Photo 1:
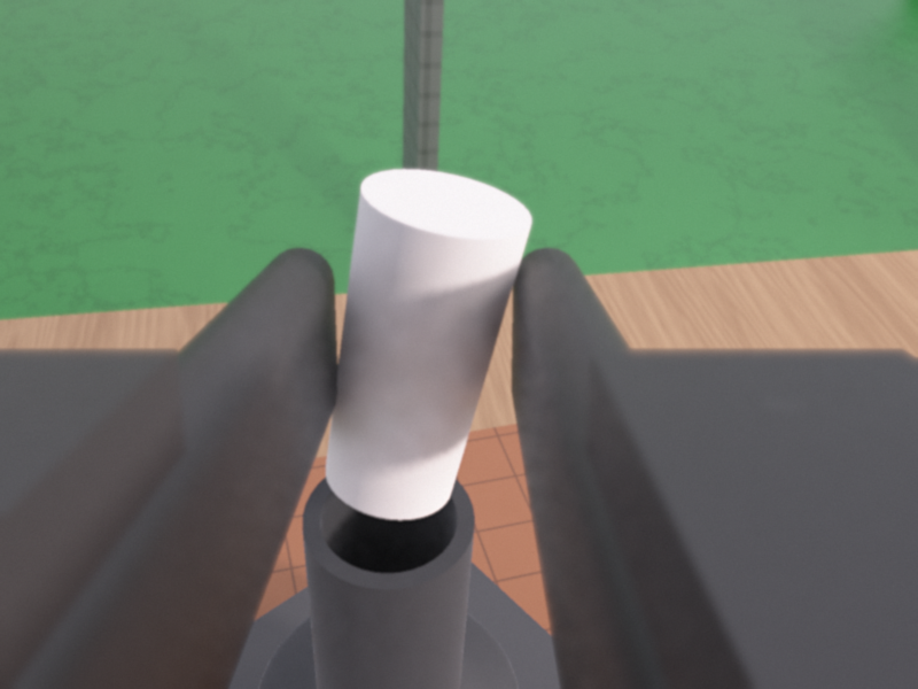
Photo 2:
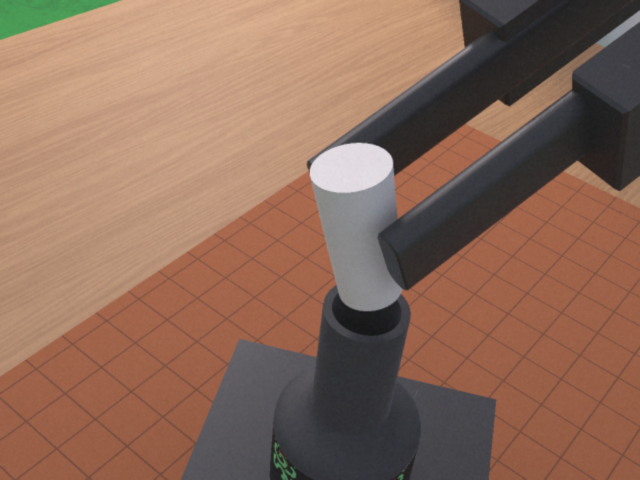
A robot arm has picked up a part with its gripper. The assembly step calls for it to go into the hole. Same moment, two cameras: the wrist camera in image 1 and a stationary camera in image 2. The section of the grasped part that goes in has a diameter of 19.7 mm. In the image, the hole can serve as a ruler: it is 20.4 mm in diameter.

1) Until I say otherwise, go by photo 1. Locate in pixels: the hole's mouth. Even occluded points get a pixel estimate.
(389, 517)
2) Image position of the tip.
(389, 476)
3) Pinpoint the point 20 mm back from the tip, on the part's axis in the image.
(414, 357)
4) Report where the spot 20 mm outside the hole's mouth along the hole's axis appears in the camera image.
(389, 419)
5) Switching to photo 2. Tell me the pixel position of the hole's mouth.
(366, 309)
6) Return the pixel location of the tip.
(370, 288)
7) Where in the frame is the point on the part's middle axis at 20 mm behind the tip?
(361, 234)
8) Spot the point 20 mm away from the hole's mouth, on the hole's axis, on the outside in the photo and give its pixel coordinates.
(375, 258)
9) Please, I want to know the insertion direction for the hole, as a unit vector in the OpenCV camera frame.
[-0.08, 0.75, 0.66]
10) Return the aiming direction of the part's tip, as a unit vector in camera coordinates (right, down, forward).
[0.15, 0.76, 0.64]
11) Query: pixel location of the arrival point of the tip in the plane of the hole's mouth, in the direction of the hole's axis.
(366, 309)
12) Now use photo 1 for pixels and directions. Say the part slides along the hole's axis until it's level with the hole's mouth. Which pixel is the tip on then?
(389, 517)
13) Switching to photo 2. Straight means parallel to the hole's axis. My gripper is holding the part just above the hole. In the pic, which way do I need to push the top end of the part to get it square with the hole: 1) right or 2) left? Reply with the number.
1
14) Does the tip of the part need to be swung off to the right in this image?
No.
